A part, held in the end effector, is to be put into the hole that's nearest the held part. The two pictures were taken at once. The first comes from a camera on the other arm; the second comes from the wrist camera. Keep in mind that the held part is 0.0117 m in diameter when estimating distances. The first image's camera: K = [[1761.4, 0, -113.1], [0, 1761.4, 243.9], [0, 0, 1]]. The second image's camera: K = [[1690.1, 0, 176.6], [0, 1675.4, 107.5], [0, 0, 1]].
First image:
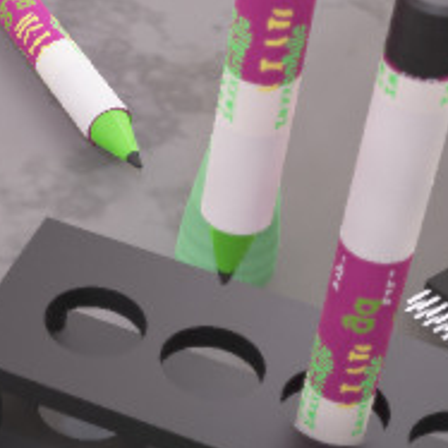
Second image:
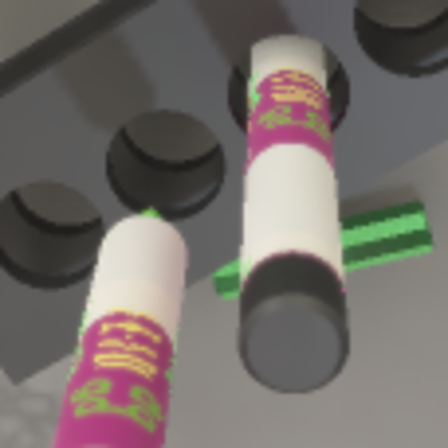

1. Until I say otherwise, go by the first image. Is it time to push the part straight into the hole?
Yes. It's lined up and straight, so guide it straight in.

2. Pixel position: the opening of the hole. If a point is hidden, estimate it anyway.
(212, 362)

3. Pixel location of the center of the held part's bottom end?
(223, 283)

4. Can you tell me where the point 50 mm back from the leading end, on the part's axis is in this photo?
(268, 38)

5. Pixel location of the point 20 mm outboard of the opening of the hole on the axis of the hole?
(228, 278)

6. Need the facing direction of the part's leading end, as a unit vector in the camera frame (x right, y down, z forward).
[-0.01, 0.75, 0.66]

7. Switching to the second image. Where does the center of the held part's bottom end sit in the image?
(152, 211)

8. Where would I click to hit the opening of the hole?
(165, 166)

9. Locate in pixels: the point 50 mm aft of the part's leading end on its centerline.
(121, 374)

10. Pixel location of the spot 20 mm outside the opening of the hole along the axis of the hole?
(156, 215)

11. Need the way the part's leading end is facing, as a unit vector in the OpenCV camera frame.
[0.06, -0.32, 0.94]

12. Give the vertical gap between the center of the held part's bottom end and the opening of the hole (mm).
18.3 mm

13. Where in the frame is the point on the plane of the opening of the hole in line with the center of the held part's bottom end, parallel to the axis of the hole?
(160, 166)

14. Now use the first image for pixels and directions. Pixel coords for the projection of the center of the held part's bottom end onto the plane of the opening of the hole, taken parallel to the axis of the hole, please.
(209, 359)

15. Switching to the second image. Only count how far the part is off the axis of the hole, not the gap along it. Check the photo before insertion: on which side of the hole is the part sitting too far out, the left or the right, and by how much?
The left, 0.8 mm

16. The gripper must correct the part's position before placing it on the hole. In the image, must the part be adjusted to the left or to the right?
To the right
